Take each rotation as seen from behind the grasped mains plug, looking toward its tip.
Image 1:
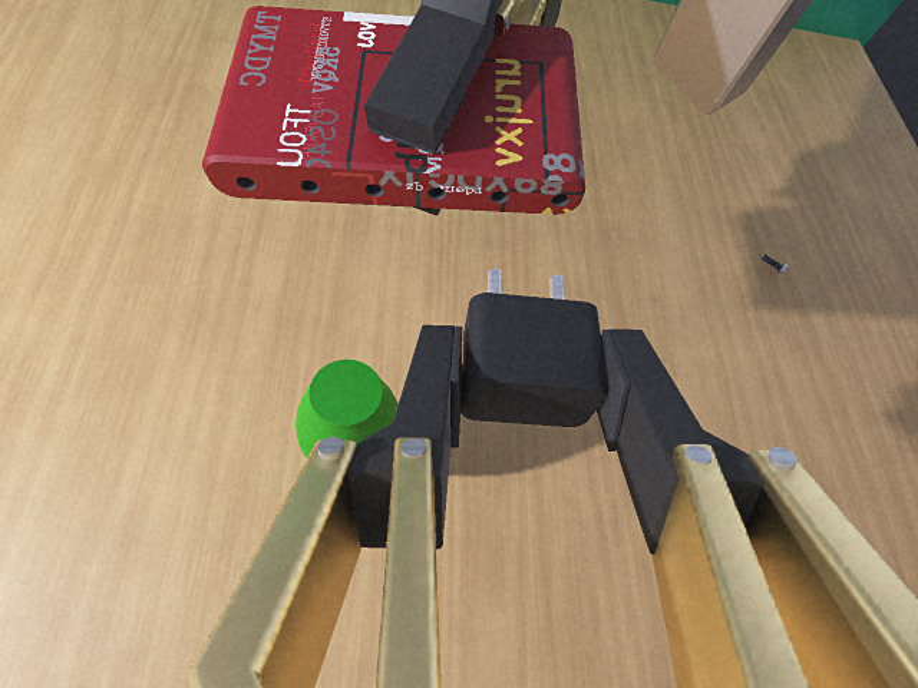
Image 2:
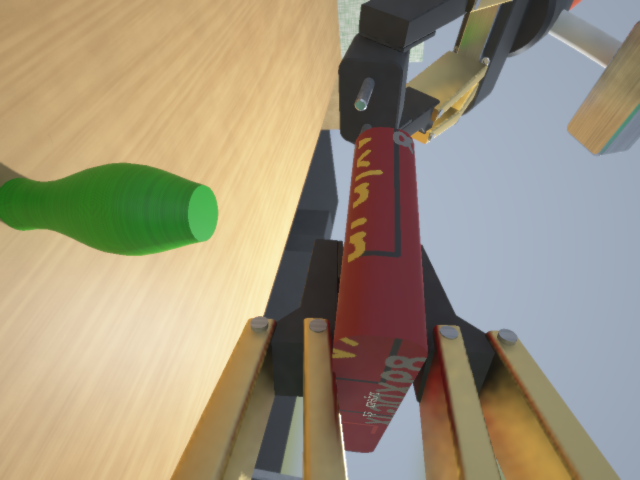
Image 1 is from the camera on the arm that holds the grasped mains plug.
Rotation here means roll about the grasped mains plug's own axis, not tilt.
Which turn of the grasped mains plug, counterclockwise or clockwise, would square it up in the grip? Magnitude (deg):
6.6 deg counterclockwise

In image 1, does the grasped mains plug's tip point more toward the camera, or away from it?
away

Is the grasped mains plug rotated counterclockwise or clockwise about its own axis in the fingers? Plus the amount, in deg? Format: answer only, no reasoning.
6.6 deg clockwise
